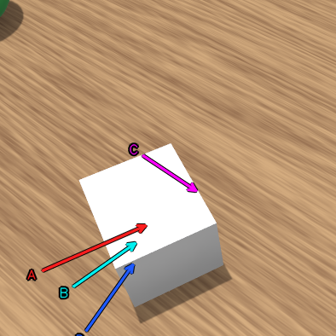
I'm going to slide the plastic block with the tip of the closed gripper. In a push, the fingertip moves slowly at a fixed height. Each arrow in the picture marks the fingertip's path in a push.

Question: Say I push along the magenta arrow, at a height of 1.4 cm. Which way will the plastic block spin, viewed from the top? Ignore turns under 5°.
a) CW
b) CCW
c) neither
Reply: a

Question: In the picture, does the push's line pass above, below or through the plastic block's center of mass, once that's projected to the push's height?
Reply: Above it

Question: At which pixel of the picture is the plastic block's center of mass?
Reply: [153, 223]

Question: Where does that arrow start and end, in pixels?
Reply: From [143, 155] to [195, 190]
